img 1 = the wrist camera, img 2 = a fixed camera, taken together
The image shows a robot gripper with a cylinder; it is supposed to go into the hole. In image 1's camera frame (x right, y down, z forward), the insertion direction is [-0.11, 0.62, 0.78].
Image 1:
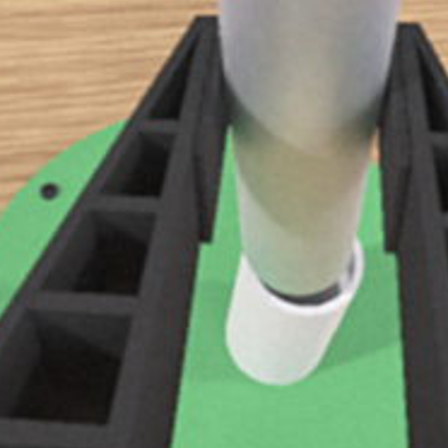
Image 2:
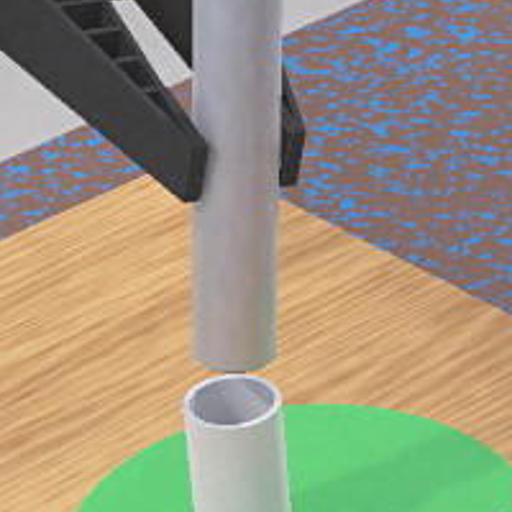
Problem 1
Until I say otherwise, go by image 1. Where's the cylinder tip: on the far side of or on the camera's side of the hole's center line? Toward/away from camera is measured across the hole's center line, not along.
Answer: Camera's side
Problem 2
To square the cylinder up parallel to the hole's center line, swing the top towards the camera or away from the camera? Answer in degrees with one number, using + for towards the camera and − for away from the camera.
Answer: -6
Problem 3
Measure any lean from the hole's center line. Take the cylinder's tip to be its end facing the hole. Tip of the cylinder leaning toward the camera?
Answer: No
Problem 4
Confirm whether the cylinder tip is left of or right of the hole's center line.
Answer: Left
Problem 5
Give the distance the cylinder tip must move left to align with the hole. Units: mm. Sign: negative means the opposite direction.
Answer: -2
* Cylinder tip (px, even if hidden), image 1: [297, 242]
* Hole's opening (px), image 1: [303, 255]
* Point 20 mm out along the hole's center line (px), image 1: [319, 211]
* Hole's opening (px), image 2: [232, 401]
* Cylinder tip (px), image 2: [234, 357]
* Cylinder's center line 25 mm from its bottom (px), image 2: [235, 268]
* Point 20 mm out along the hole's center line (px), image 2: [225, 335]
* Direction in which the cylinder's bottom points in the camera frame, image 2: [-0.04, 0.92, 0.40]
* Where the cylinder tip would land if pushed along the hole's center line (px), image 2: [237, 393]
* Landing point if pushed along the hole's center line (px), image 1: [290, 265]
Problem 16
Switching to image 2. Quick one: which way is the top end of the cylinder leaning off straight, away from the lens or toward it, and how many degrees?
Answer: Away from the lens, 6°
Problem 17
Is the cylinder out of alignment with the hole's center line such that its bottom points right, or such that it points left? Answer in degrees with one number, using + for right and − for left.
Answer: -5
